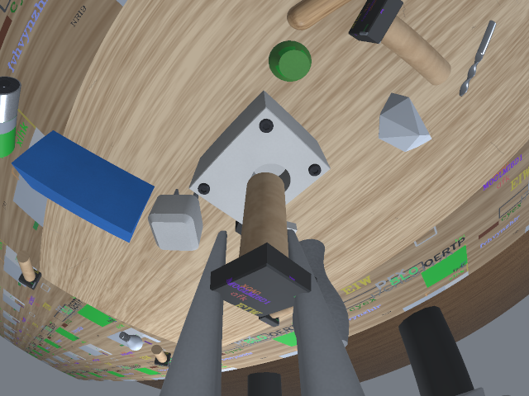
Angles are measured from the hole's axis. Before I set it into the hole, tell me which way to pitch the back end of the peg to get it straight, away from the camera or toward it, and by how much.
Toward the camera by 3.7°
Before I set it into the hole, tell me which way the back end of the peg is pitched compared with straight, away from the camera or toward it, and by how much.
Away from the camera by 3.7°
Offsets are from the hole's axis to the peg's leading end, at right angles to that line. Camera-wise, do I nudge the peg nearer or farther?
farther
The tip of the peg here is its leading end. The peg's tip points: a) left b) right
b
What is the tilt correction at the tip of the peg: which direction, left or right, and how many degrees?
Left, 3.1°
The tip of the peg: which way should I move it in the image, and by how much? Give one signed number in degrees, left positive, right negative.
3.1°
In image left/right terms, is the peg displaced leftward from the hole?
Yes
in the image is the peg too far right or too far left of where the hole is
too far left
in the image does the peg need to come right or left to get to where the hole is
right
